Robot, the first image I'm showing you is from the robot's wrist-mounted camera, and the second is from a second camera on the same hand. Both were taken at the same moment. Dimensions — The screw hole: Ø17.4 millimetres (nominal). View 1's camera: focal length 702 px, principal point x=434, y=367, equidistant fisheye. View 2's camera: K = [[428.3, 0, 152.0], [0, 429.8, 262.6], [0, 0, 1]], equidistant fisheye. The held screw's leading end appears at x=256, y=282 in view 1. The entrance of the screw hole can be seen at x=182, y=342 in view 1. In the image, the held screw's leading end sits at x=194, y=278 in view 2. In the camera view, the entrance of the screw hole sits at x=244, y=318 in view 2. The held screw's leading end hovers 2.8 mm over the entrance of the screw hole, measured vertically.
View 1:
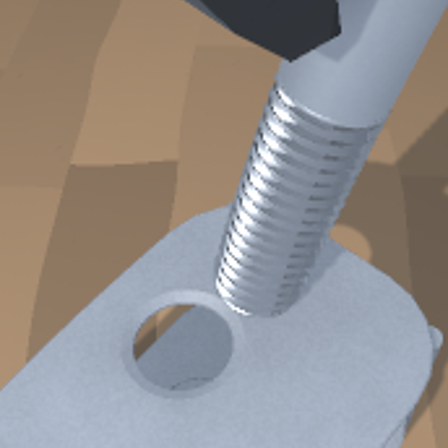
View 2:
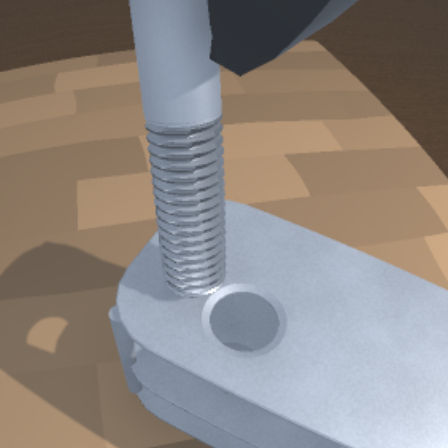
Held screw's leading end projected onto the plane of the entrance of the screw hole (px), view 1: x=256, y=291
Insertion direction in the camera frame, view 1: [-0.20, 0.48, 0.85]
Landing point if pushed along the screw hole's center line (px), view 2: x=194, y=284
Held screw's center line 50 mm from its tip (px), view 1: x=354, y=45
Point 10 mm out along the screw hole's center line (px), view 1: x=176, y=309
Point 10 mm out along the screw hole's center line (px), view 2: x=250, y=295
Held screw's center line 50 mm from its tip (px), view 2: x=179, y=79
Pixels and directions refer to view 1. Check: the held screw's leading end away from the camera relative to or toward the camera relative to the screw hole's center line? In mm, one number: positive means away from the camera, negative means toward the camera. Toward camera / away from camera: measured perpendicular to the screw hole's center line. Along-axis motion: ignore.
8.6
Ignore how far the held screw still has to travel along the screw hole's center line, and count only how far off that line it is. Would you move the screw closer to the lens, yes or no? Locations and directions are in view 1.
Yes
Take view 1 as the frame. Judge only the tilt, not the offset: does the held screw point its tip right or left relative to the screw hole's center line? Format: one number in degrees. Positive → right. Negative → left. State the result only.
-13
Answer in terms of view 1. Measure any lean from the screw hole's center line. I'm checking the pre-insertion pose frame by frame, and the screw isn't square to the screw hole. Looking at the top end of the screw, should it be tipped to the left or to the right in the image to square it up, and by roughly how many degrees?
To the left, about 13°
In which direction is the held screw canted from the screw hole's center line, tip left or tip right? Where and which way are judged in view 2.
Right
